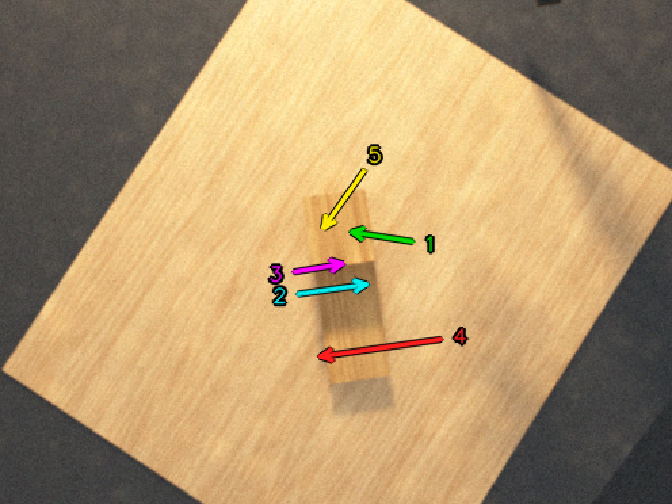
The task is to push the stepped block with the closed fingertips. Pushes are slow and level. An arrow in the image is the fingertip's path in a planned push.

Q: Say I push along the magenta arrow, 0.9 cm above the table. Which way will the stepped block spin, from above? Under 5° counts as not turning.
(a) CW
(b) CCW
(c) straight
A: c
